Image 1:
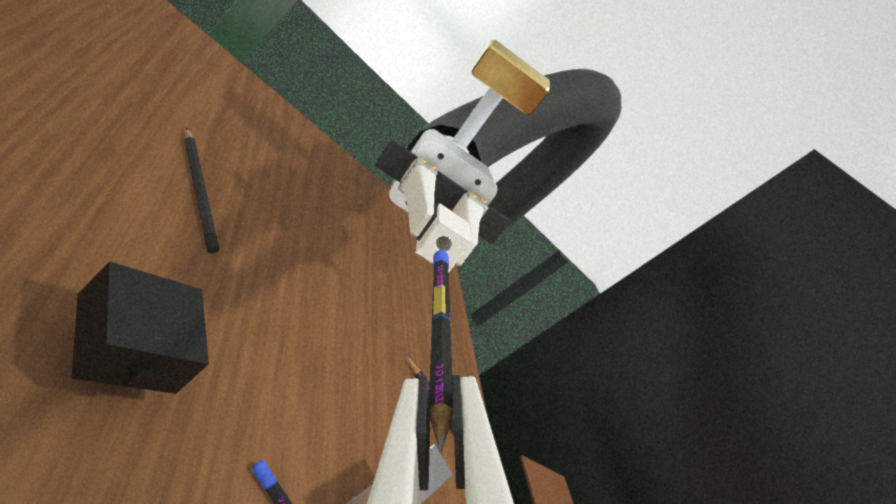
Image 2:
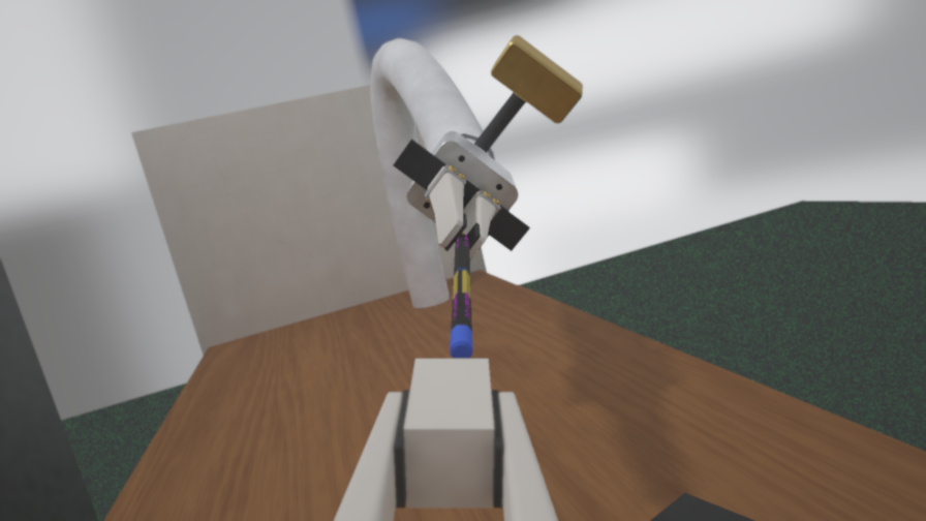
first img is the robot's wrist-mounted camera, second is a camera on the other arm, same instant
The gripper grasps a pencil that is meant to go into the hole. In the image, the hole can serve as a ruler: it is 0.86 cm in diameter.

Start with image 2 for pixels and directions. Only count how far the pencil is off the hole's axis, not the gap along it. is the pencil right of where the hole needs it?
yes

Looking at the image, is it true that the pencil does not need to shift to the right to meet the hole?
Yes

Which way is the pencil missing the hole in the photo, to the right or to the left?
It's missing it to the right.
